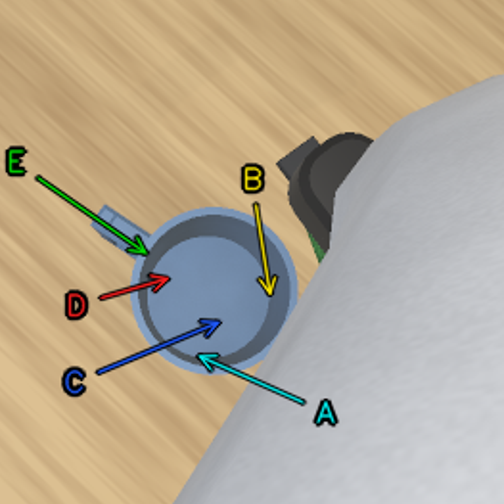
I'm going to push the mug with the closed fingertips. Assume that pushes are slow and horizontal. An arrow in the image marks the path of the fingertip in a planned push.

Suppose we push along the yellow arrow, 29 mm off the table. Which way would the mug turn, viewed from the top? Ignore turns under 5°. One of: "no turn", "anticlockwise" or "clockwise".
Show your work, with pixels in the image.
The push goes from (255, 204) to (269, 293).
In the image, it goes mostly down.
The center of mass is at (200, 287).
The push's line passes right of the center of mass.
Pushing down, right of the center of mass, turns it clockwise.
Answer: clockwise
